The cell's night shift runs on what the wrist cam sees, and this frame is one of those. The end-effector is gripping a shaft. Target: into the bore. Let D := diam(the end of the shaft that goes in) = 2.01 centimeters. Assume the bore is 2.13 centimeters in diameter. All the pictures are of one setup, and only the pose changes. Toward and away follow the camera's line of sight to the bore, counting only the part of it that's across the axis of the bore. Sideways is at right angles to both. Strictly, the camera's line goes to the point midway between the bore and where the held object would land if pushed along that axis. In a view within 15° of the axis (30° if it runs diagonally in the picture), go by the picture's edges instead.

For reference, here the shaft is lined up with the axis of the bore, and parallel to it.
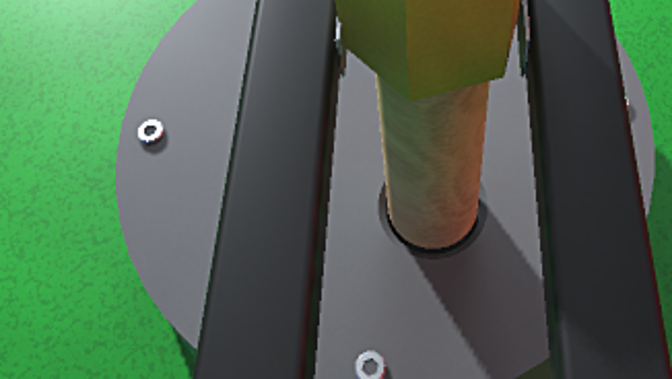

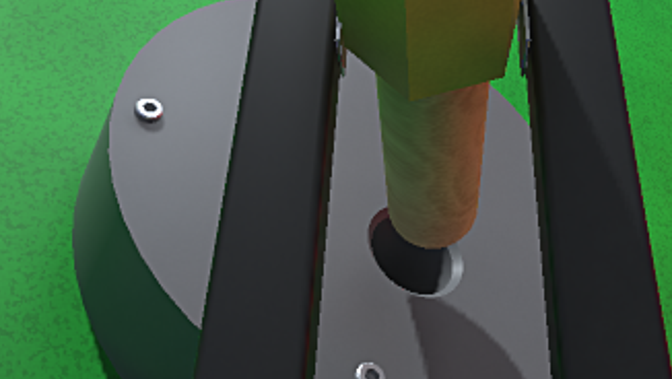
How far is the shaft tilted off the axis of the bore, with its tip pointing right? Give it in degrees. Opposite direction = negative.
13.8

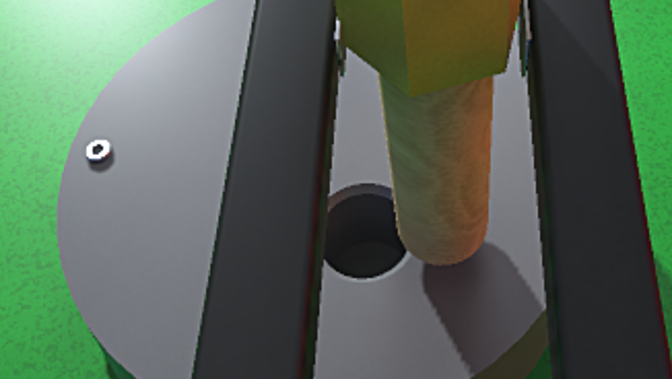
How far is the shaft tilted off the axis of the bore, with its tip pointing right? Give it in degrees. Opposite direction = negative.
2.1

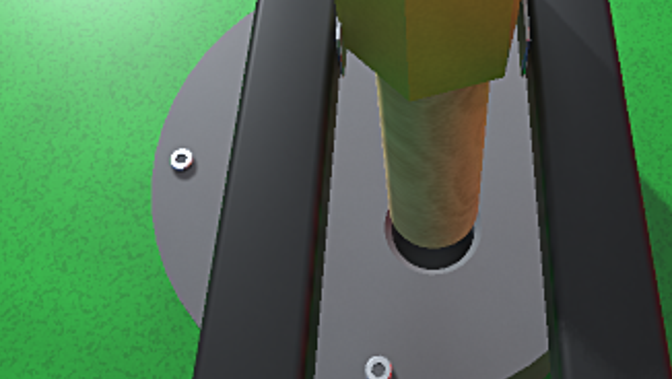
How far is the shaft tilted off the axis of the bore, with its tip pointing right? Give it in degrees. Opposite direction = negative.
0.1

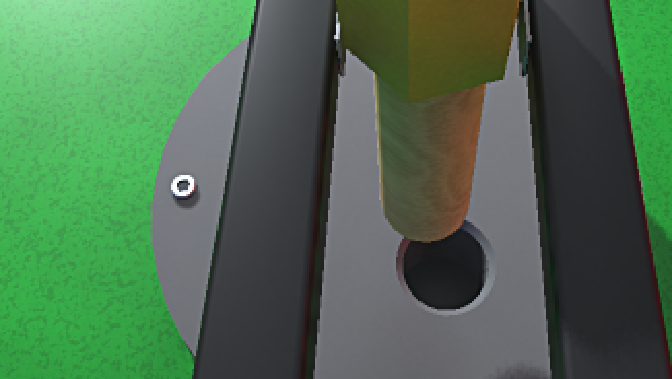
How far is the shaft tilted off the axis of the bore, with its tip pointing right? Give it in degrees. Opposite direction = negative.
2.1

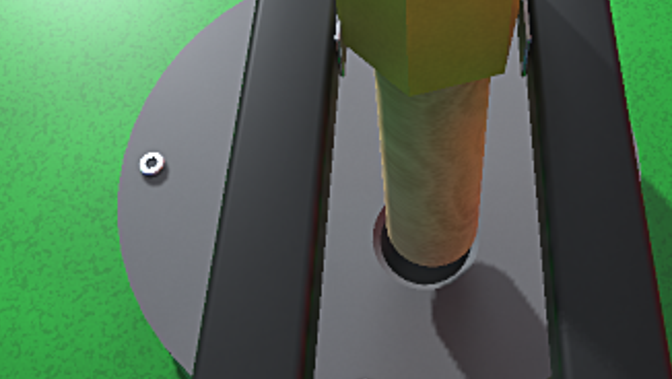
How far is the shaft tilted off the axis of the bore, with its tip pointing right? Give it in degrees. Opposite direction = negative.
-0.1
